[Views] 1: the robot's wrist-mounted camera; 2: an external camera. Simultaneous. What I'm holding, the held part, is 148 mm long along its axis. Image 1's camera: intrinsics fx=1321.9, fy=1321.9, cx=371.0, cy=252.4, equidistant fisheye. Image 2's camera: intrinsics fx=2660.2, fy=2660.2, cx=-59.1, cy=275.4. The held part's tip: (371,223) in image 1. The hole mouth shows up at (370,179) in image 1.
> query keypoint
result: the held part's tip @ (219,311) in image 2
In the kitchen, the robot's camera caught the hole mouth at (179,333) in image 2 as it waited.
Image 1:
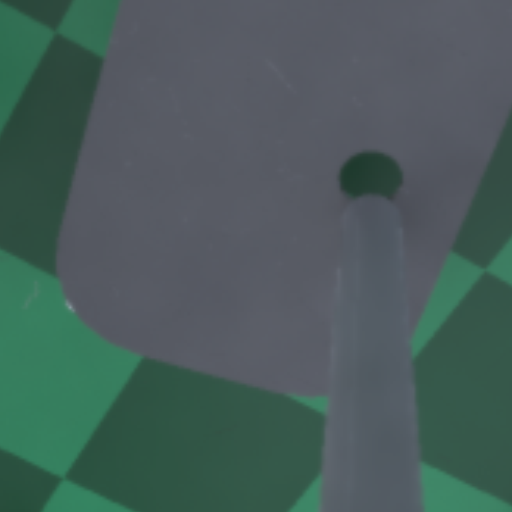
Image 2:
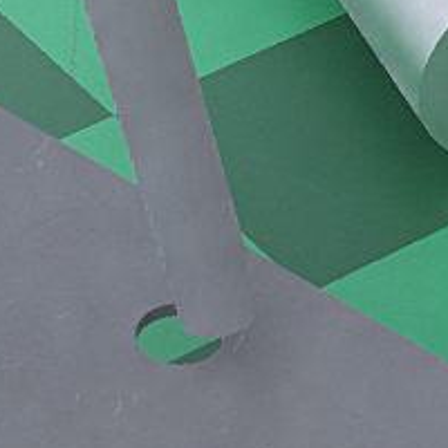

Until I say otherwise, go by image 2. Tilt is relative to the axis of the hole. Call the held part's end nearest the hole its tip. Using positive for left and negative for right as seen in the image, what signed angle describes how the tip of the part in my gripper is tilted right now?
-13°

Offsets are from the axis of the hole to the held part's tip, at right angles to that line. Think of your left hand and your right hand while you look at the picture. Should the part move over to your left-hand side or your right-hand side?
It should move over to the left-hand side.

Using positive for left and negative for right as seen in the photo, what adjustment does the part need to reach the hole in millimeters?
+3.8 mm

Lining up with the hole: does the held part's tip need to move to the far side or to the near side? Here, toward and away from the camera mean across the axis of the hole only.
Far side

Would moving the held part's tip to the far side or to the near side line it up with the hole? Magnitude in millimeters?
1.5 mm to the far side

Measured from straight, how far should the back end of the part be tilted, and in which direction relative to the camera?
4°, toward the camera
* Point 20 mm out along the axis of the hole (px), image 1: (373,258)
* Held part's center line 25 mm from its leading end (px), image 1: (371,283)
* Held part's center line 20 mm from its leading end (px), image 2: (171,143)
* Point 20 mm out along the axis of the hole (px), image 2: (179,176)
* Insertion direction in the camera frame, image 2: [0.06, 0.74, 0.67]
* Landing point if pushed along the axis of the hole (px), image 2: (219,344)
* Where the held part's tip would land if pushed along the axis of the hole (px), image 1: (371,206)

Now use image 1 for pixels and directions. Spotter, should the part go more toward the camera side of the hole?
Yes

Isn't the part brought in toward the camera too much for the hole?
No
